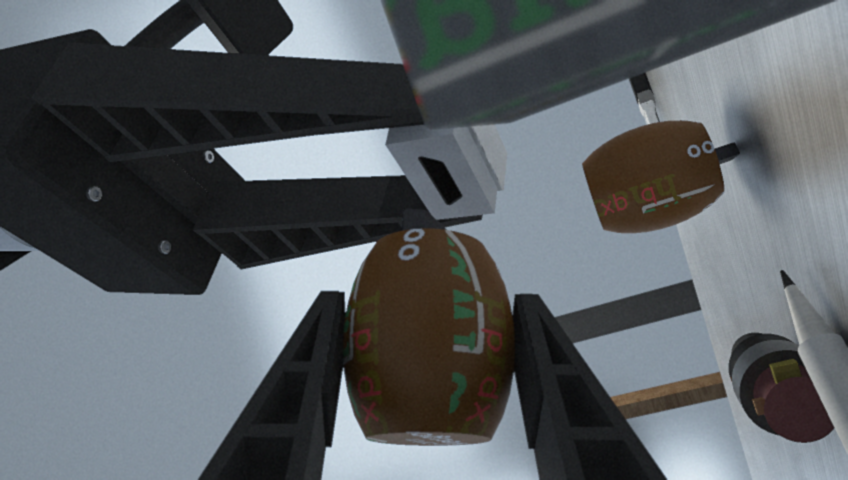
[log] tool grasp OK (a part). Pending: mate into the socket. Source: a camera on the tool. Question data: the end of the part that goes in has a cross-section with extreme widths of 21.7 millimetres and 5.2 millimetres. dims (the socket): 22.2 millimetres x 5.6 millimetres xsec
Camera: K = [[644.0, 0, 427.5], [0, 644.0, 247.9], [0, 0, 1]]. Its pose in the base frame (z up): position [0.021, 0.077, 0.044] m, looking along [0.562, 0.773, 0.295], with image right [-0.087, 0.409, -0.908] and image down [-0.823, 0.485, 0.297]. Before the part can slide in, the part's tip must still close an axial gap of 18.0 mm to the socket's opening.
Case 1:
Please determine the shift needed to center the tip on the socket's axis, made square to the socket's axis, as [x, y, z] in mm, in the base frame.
[0.1, 5.7, 1.2]

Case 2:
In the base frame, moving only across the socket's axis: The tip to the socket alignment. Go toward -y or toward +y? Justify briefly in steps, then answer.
Move to the right ≈ 1.7 mm, along [-0.22, 0.48, -0.85]
Move away from the viewer ≈ 5.6 mm, along [0.08, 0.88, 0.48]
y: 1.7 × 0.48 + 5.6 × 0.88 = 5.7 mm
=> +y

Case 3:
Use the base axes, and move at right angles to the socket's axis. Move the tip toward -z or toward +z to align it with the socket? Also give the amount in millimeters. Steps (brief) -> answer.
Move to the right ≈ 1.7 mm, along [-0.22, 0.48, -0.85]
Move away from the viewer ≈ 5.6 mm, along [0.08, 0.88, 0.48]
z: 1.7 × -0.85 + 5.6 × 0.48 = 1.2 mm
=> 1.2 mm +z

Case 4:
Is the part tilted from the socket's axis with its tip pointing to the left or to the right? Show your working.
Tip at (429,222)
50 mm back along its center line: (428,421)
If it were straight, that would be at (397,412)
The difference has a component of 32.8 px to the right
At about 4.47 px/mm, that's 32.8 / 4.47 = 7.3 mm
Its back end leans asin(7.3 / 50) = 8° that way, so its tip points to the left
=> left

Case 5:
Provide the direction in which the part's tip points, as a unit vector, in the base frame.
[0.97, -0.15, -0.17]

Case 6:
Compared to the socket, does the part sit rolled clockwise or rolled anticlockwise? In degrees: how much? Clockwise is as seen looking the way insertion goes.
2° anticlockwise

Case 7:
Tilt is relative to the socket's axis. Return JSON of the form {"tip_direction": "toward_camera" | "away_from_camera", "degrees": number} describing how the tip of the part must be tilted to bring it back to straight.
{"tip_direction": "away_from_camera", "degrees": 8}

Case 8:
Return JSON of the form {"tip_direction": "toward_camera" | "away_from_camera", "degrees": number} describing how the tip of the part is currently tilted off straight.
{"tip_direction": "toward_camera", "degrees": 8}

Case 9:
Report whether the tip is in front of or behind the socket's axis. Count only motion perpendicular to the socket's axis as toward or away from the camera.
in front

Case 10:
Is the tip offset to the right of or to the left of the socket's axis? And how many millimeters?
1.7 mm left

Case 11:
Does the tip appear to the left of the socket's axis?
yes
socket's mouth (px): (442,181)
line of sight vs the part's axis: 65°
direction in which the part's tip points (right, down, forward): [0.01, -0.93, 0.38]
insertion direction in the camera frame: [0.14, -0.85, 0.51]
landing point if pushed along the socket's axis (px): (438,168)
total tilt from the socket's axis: 11°
